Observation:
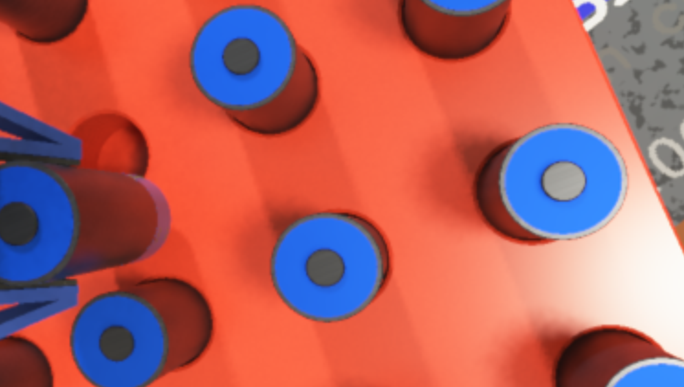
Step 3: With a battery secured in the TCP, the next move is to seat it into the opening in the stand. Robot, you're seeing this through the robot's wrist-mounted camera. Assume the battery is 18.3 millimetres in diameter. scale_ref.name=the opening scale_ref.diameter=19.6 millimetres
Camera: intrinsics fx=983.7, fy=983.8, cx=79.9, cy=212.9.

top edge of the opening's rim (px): [111, 113]
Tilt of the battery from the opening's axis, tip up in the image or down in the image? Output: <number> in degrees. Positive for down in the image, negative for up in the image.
-1
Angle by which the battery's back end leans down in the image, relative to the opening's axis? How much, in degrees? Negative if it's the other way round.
1
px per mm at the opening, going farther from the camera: 4.4
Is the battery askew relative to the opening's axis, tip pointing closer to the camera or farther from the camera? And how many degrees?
1 degree farther
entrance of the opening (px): [104, 157]
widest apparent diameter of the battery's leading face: 88 px
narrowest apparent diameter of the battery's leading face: 85 px
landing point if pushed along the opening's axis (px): [139, 219]
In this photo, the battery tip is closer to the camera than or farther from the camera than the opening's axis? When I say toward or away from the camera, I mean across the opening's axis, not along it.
closer
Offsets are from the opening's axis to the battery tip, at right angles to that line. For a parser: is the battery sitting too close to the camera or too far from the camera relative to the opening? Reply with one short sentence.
It is too close to the camera.
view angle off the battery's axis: 14 degrees
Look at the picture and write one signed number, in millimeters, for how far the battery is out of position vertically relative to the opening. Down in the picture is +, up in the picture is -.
+12.2 mm
